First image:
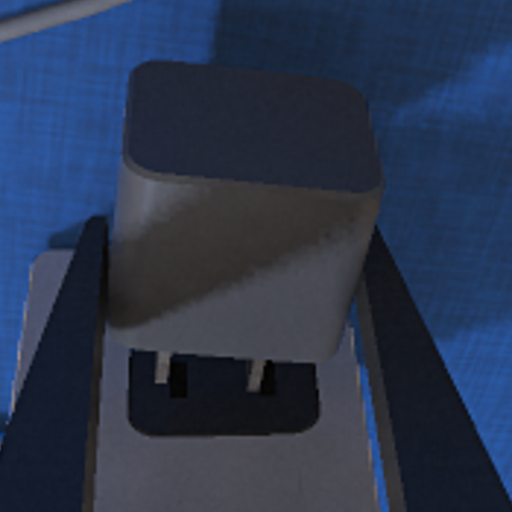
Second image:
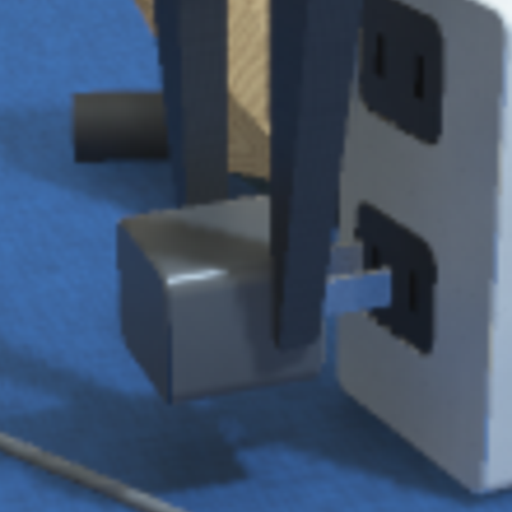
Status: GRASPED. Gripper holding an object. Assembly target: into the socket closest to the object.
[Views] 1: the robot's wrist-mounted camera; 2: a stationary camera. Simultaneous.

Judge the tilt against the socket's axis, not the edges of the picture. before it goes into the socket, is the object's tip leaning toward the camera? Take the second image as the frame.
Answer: yes
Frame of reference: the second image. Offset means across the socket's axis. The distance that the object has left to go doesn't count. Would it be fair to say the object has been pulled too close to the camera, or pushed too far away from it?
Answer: pulled
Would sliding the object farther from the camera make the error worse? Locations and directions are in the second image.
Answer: No
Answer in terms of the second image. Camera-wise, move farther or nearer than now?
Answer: Farther
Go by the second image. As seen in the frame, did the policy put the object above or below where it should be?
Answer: Above
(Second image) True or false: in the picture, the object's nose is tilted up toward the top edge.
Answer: False
